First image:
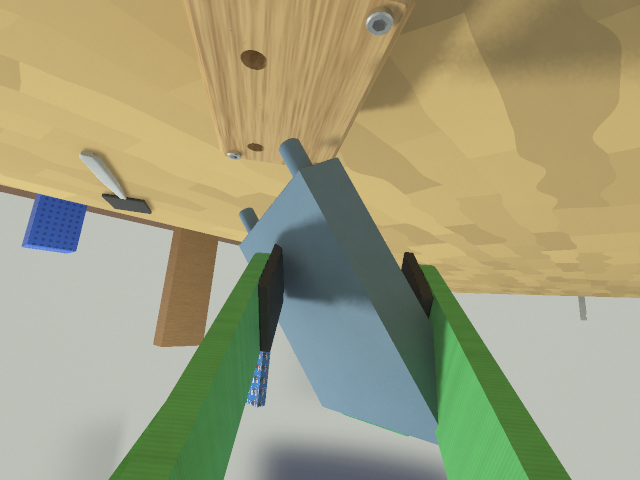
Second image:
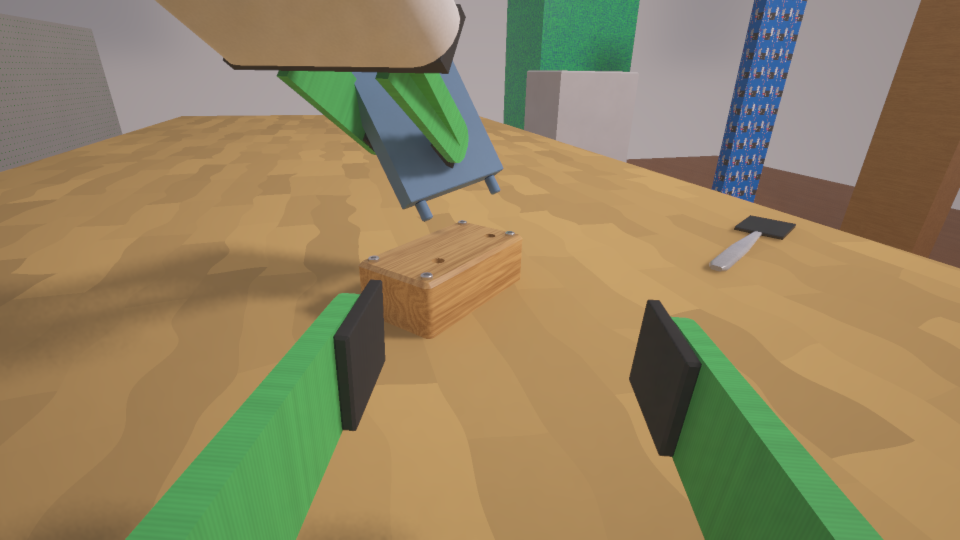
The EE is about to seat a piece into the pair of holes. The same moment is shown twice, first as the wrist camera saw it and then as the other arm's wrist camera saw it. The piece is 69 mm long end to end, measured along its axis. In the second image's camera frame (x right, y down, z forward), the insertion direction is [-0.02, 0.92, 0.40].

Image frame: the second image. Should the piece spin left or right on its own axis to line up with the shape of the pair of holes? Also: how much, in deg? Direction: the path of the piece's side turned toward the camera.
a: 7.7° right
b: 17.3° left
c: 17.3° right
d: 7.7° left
c
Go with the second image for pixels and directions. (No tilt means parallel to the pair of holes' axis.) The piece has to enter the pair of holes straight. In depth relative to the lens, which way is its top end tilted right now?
Away from the lens
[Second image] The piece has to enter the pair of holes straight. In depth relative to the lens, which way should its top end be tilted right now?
Toward the lens
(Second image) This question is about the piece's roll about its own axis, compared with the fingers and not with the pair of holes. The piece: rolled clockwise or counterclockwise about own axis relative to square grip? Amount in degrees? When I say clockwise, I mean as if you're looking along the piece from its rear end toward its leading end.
30.9° clockwise
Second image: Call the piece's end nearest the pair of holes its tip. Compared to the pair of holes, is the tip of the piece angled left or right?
Right.
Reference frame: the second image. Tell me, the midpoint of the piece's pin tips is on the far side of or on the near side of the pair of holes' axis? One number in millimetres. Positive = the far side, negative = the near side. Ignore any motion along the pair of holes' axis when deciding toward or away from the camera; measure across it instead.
5.7
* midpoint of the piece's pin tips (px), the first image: (262, 183)
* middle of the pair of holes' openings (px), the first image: (255, 113)
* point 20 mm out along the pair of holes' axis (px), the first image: (246, 181)
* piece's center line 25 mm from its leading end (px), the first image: (304, 262)
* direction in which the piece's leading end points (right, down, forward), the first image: [-0.48, -0.88, 0.08]
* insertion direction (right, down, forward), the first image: [0.07, -0.97, 0.22]
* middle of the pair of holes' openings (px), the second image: (465, 247)
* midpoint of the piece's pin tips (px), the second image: (464, 205)
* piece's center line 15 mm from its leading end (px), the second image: (450, 176)
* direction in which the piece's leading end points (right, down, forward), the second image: [0.43, 0.90, 0.04]
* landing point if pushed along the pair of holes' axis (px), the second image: (464, 243)
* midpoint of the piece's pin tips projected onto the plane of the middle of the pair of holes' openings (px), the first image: (269, 123)
